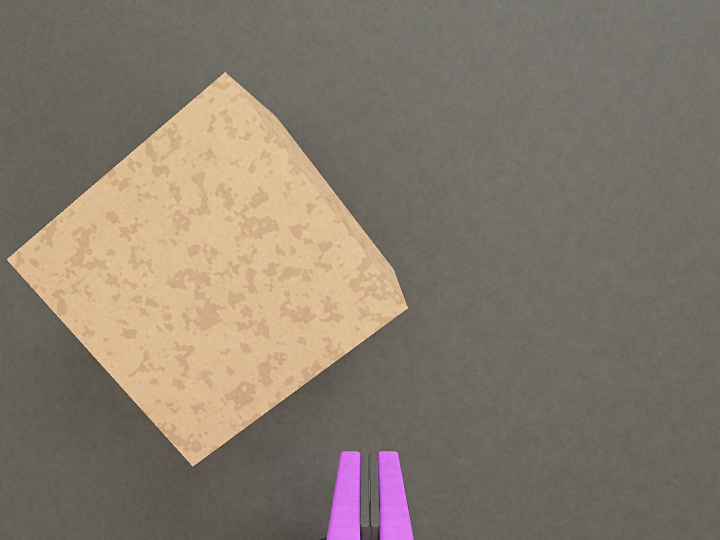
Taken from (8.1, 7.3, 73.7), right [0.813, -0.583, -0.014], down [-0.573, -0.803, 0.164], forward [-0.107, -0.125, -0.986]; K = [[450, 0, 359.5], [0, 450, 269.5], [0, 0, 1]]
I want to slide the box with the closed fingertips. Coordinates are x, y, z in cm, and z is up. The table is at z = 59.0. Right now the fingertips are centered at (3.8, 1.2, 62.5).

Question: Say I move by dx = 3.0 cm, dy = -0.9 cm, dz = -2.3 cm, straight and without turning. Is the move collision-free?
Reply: Yes.
